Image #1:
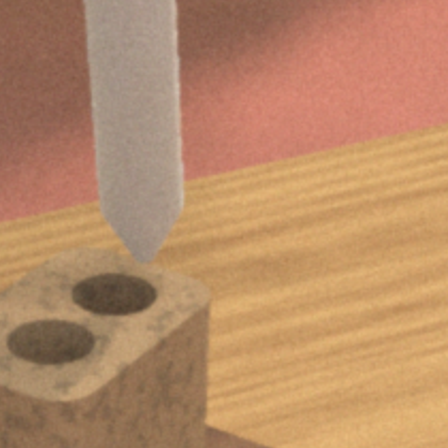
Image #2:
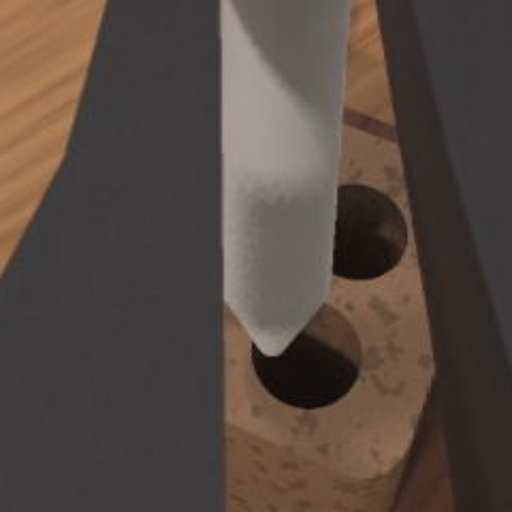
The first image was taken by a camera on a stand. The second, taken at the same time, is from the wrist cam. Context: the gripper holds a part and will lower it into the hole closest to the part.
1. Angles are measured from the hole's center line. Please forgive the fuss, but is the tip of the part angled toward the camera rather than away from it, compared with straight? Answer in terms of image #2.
Yes
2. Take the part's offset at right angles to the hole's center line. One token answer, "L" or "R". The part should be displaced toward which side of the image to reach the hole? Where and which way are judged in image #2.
R
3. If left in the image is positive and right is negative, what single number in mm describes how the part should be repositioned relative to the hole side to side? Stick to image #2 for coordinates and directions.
-4.8 mm
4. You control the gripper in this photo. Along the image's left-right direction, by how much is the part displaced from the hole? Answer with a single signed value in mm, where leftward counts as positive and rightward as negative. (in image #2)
+4.8 mm
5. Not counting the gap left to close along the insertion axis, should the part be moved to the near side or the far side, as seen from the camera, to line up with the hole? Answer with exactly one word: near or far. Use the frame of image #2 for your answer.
far
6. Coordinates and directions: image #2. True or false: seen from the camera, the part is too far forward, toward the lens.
True
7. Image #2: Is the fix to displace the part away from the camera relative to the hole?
Yes
